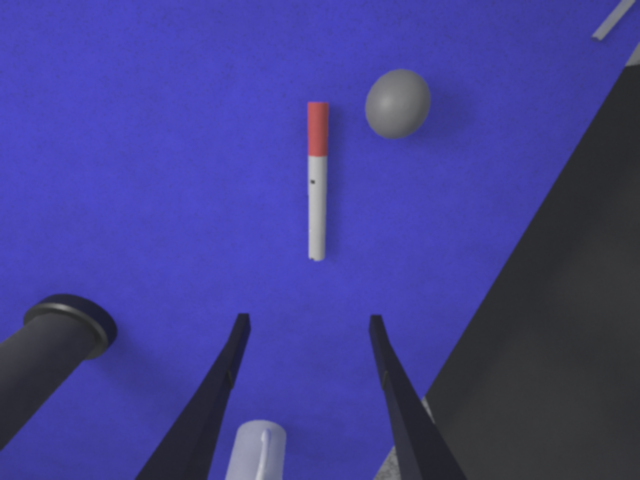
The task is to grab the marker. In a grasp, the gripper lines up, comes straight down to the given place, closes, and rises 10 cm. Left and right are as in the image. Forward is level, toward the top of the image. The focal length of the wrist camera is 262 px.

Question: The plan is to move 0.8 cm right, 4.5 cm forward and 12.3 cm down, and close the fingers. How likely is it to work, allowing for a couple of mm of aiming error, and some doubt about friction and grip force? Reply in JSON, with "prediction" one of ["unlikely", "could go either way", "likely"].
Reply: {"prediction": "likely"}

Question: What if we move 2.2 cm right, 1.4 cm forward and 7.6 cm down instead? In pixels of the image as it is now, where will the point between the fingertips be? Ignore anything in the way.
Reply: (338, 241)

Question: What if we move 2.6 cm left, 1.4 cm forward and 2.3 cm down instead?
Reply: (269, 279)
